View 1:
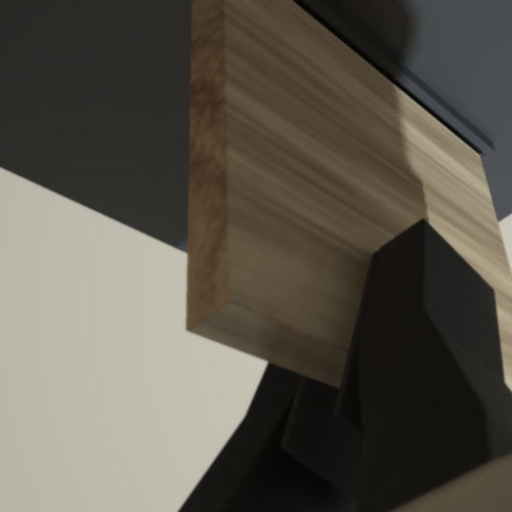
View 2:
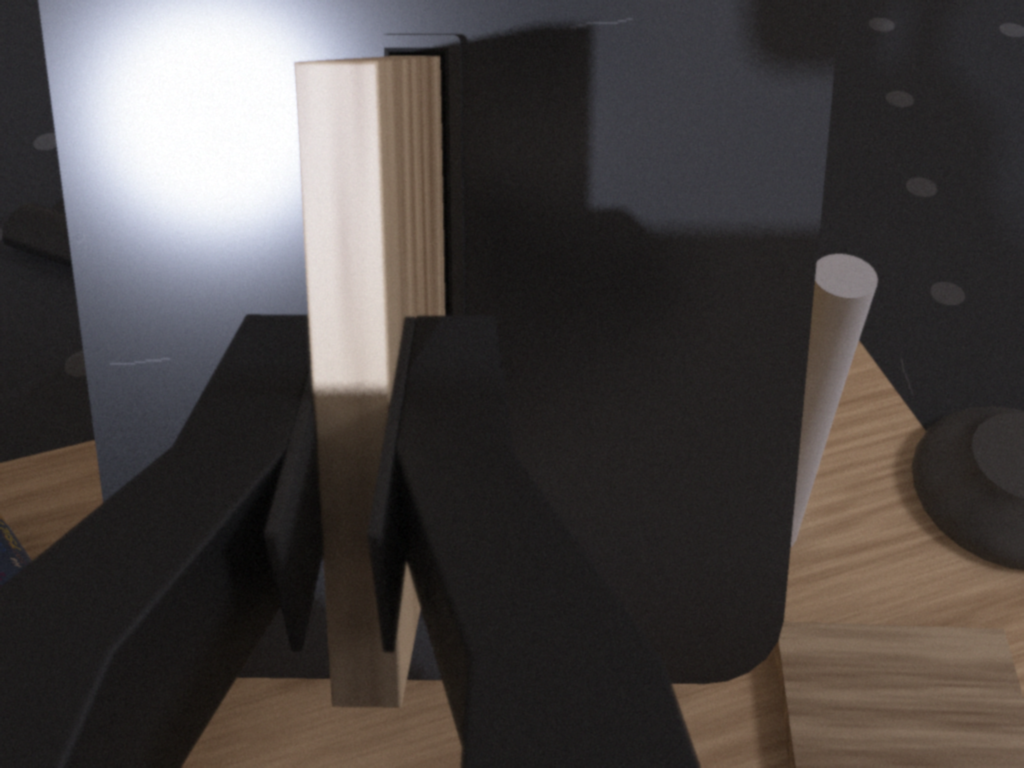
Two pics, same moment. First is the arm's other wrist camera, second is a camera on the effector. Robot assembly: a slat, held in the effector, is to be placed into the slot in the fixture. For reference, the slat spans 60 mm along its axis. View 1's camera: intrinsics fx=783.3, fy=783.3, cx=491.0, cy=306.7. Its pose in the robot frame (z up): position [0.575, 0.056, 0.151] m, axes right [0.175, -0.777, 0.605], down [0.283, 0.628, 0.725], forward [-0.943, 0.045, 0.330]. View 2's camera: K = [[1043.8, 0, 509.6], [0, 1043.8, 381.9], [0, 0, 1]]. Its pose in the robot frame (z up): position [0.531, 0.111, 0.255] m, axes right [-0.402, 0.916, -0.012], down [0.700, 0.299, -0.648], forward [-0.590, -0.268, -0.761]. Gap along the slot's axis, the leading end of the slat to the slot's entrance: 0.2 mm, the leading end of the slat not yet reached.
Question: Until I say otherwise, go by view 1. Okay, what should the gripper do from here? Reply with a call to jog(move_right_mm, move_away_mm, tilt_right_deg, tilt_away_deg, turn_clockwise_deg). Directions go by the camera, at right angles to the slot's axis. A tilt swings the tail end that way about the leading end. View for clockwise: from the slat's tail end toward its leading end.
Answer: jog(0.0, 0.2, 0, 0, 0)
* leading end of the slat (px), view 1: (358,77)
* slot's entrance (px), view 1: (358,78)
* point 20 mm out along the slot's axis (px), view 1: (372,163)
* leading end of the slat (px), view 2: (420,273)
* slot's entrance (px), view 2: (421,272)
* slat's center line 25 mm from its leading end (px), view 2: (400,316)
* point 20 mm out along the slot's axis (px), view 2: (404,305)
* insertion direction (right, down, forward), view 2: [0.02, -0.30, 0.95]
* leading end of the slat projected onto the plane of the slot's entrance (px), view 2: (421,273)
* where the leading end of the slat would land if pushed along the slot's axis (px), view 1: (358,77)
